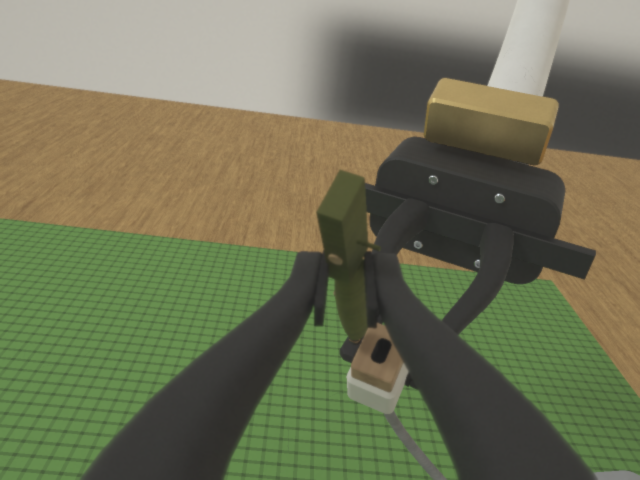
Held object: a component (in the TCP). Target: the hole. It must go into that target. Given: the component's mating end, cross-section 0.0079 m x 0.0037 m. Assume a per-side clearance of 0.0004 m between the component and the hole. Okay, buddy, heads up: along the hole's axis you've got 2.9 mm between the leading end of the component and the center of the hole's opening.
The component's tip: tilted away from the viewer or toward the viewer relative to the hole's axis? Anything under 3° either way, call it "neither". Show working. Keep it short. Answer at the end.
If it were straight, the component would be seen about 28° from end-on
It's seen about 21° from end-on
Its tail end leans 28 - 21 = 7° toward the viewer, so its tip points away from the viewer
Answer: Away

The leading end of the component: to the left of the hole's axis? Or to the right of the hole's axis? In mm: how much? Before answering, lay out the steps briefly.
Tip at (358, 335), hole at (381, 350)
Gap along the axis ≈ 2.9 mm
Pushed straight in, it lands at (358, 340)
Its miss has a component of 23.4 px to the left
Scale that way ≈ 3.09 px/mm
Offset = 23.4 / 3.09 = 7.6 mm
Answer: 7.6 mm left

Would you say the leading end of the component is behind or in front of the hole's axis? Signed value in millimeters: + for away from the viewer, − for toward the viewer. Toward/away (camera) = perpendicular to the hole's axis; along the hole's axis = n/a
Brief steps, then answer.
Tip at (358, 335), hole at (381, 350)
Gap along the axis ≈ 2.9 mm
Pushed straight in, it lands at (358, 340)
Its miss has a component of 9.8 px away from the viewer
Scale that way ≈ 2.78 px/mm
Offset = 9.8 / 2.78 = 3.5 mm
Answer: 3.5

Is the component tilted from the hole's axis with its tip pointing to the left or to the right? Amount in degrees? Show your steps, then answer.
Tip at (358, 335)
50 mm back along its center line: (349, 263)
If it were straight, that would be at (357, 241)
The difference has a component of 7.0 px to the left
At about 4.0 px/mm, that's 7.0 / 4.0 = 1.8 mm
Its tail end leans asin(1.8 / 50) = 2° that way, so its tip points to the right
Answer: 2° right

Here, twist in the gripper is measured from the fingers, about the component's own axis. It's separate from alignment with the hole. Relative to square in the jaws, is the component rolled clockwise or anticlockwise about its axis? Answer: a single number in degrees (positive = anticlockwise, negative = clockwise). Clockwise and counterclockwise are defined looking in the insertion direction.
-23

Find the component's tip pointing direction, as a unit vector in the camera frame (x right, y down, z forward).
[0.10, 0.51, 0.86]

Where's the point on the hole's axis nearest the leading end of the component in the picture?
(381, 346)
